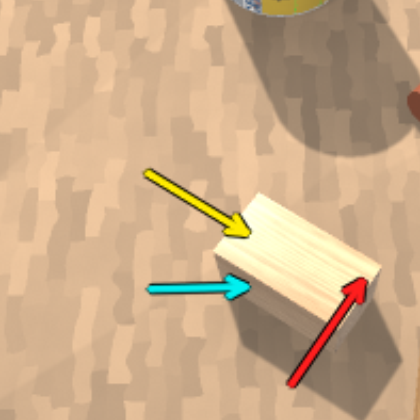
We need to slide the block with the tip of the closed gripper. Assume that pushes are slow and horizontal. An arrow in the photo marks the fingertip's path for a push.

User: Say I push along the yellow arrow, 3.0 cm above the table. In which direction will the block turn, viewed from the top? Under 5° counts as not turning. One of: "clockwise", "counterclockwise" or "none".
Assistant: none
